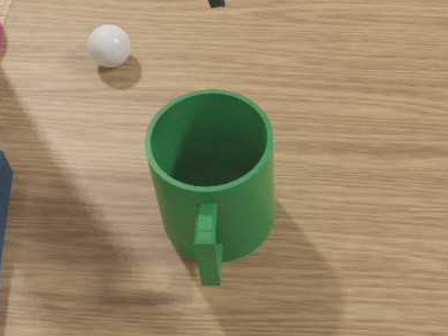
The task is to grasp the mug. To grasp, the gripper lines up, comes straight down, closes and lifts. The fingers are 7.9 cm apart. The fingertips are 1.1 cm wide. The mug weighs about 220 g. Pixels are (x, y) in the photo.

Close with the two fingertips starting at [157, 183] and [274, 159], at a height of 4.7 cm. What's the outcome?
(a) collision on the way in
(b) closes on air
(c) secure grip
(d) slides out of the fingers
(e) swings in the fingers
a
